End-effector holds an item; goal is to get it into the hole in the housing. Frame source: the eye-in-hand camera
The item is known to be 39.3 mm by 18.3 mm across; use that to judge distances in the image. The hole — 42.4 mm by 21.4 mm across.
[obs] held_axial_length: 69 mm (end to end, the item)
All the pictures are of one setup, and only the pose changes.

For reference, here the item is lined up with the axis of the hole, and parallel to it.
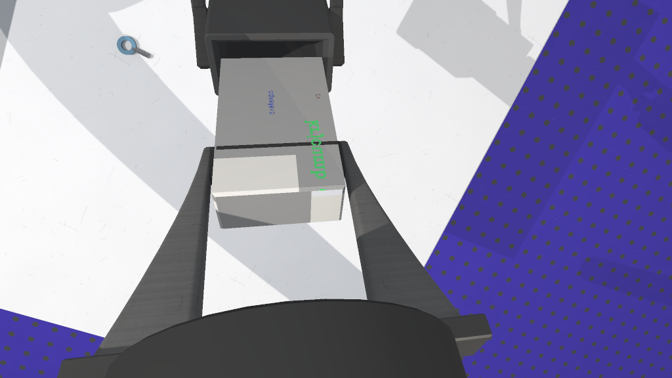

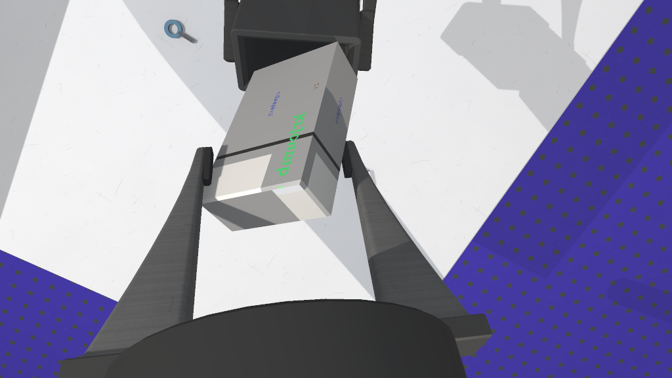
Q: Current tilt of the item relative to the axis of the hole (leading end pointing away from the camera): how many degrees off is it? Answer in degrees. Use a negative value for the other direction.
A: -2
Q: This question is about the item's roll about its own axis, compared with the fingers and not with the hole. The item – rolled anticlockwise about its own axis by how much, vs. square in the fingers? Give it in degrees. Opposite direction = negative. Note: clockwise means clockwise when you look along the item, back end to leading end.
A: 31
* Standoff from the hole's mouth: 4.8 mm
